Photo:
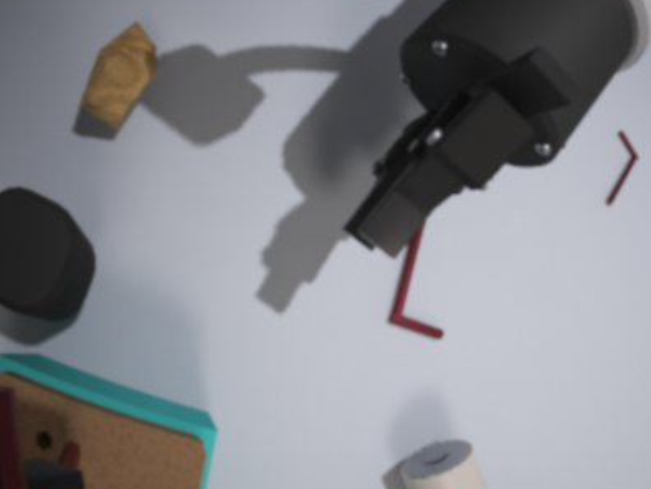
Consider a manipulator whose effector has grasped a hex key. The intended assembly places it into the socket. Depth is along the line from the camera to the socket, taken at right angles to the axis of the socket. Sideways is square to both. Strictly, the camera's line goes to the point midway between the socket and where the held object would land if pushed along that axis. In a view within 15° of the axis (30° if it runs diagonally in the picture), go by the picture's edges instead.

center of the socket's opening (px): (43, 440)
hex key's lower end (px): (72, 450)
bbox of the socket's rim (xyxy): [35, 430, 52, 450]
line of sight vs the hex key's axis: 16 deg
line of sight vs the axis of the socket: 21 deg
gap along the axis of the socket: 2.1 mm
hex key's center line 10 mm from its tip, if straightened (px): (64, 458)
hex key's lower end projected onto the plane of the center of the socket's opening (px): (74, 448)
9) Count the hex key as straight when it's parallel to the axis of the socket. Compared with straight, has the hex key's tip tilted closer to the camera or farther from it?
Farther from the camera.
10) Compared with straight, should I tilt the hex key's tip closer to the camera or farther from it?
Closer to the camera.
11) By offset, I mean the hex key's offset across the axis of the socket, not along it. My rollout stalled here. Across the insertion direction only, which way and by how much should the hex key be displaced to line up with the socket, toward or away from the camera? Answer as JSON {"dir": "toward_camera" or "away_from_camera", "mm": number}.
{"dir": "away_from_camera", "mm": 6.4}
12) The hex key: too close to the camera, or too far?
Too close
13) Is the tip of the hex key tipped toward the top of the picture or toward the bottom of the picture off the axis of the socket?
up
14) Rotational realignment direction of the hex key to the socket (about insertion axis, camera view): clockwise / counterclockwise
clockwise
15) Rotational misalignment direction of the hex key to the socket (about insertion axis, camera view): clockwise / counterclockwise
counterclockwise
